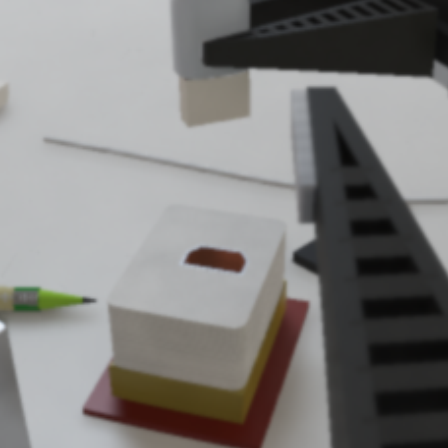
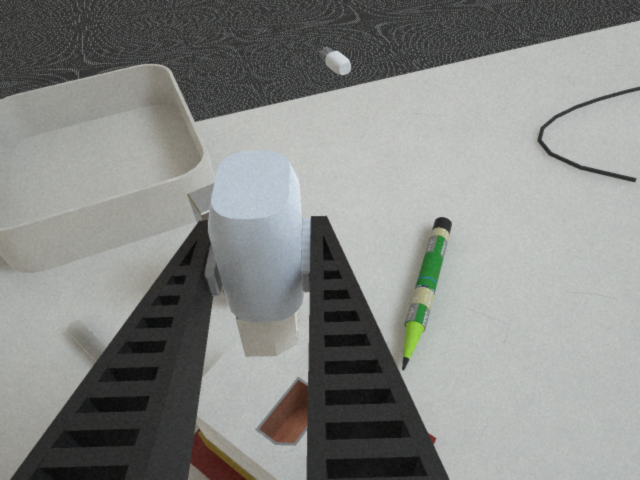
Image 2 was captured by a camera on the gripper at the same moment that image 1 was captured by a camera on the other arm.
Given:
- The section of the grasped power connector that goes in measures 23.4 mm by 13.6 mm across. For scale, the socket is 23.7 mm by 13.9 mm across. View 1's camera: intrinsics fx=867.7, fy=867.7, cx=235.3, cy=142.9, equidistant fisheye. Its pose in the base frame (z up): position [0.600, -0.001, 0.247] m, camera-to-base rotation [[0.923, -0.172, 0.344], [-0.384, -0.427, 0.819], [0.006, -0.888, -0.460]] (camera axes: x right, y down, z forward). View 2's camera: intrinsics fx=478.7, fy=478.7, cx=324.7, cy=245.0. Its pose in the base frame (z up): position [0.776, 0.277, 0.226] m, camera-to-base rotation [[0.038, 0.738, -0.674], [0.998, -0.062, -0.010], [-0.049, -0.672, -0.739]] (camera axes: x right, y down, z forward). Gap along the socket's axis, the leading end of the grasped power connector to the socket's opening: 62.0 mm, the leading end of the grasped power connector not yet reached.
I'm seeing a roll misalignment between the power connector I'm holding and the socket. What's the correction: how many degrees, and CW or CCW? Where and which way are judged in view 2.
37° CW
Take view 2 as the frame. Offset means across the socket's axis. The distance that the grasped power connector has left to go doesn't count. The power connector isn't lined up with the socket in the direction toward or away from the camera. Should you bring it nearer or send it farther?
Nearer
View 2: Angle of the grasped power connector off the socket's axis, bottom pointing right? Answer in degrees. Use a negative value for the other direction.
-2
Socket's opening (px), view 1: (216, 258)
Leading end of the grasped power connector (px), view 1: (213, 115)
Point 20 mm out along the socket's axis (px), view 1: (216, 215)
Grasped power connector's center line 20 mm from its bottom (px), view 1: (211, 62)
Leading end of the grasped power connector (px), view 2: (274, 319)
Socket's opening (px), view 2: (293, 413)
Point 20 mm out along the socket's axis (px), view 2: (287, 389)
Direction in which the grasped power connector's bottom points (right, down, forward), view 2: [0.01, 0.68, 0.73]
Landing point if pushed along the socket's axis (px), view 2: (295, 411)
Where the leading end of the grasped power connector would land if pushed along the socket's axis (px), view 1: (214, 258)
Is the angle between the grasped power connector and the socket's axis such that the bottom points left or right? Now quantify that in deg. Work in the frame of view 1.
Right, 1°
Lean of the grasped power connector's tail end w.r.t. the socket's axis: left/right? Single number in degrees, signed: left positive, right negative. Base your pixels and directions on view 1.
1
